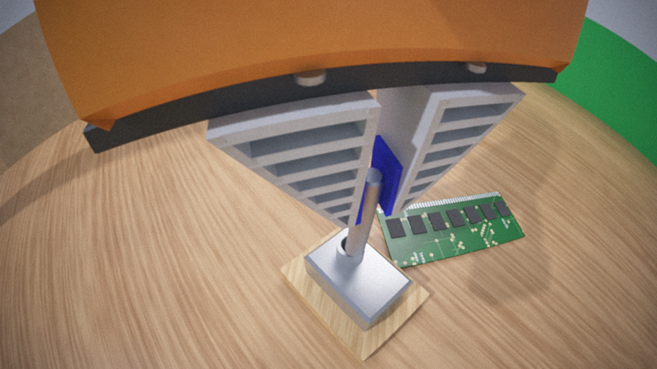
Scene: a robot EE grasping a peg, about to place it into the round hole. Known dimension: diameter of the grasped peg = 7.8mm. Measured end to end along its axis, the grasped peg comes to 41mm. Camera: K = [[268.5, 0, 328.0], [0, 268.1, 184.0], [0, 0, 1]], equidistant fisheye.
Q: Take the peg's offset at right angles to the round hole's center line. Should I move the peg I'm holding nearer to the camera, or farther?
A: I should move it farther.
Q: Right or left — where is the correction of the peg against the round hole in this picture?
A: Left
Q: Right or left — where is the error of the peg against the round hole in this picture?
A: Right
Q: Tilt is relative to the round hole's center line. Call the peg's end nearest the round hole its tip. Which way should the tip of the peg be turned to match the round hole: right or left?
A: Right
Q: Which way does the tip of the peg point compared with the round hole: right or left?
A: Left
